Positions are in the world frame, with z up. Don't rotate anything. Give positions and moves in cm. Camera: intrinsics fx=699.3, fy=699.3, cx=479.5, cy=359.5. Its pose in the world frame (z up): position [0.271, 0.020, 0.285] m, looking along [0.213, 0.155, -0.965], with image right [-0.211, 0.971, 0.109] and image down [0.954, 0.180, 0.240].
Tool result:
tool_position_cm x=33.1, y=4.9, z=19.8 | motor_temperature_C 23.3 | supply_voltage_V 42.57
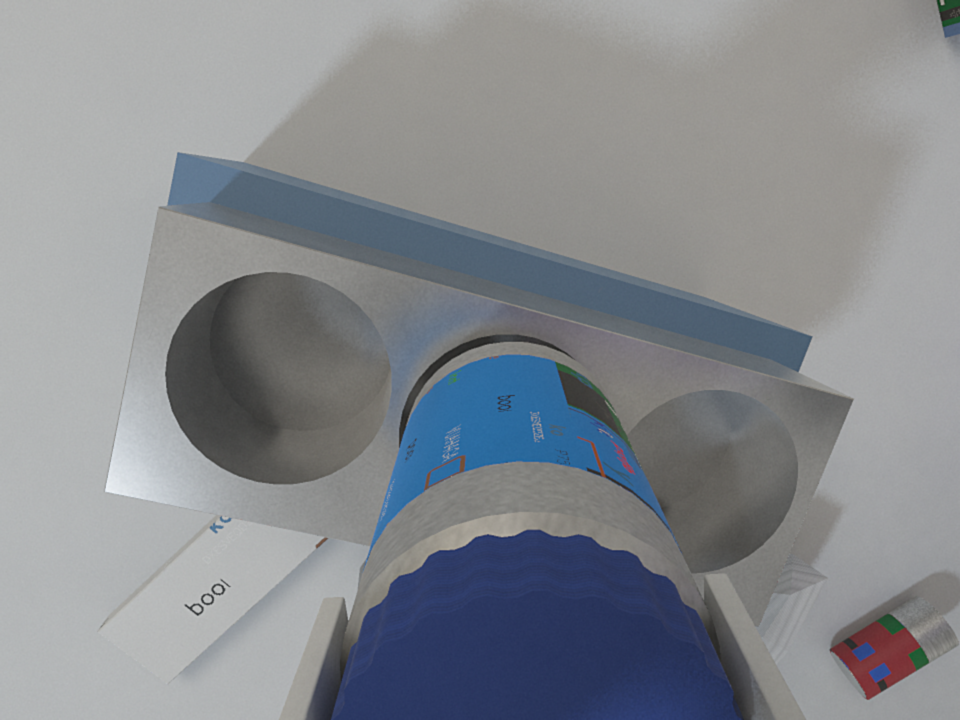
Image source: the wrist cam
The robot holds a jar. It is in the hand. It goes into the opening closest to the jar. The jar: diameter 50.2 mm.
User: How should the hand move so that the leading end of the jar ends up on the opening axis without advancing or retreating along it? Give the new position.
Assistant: x=33.2, y=4.8, z=19.8
